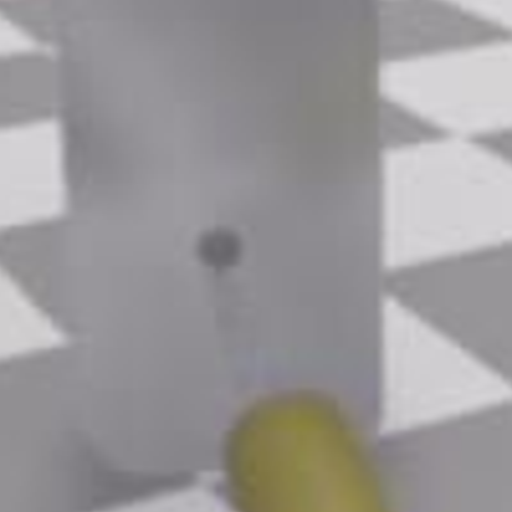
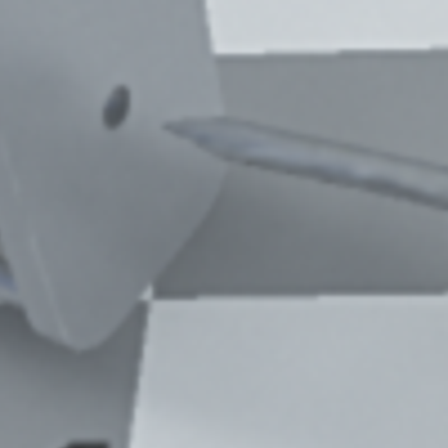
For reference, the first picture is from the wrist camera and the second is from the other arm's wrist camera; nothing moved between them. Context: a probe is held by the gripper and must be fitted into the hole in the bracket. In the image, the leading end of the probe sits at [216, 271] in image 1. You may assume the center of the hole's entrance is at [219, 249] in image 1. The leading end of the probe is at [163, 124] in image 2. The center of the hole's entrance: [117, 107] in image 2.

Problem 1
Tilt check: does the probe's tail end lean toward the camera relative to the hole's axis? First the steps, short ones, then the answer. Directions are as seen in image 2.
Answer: If it were straight, the probe would be seen about 61° from end-on
It's seen about 74° from end-on
Its tail end leans 74 - 61 = 13° away from the camera, so its tip points toward the camera
Final answer: No
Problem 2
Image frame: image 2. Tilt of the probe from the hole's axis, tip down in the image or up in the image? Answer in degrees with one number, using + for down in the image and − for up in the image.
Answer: +7
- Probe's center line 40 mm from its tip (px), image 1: [295, 467]
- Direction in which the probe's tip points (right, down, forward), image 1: [-0.29, -0.39, 0.87]
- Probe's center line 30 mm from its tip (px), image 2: [424, 183]
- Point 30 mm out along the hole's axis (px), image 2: [347, 188]
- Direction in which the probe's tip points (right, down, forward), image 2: [-0.97, -0.23, 0.10]
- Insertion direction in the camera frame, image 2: [-0.88, -0.34, 0.32]
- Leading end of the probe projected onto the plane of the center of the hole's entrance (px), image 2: [116, 108]
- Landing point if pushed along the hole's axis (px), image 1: [219, 249]
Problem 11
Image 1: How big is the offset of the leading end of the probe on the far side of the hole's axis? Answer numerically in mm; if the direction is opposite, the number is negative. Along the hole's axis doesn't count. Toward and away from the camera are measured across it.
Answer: 0.0
